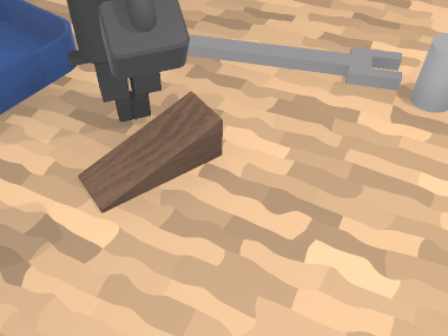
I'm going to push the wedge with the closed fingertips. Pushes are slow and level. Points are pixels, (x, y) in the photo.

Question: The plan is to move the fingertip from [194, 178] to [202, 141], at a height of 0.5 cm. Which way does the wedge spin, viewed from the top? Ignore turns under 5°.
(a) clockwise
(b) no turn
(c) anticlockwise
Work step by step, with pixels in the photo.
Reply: In the photo, it goes mostly up.
The center of mass is at [166, 147]. Projected to the push's height, it's at [167, 154].
The push's line passes right of the center of mass.
Pushing up, right of the center of mass, turns it counterclockwise.
Answer: c
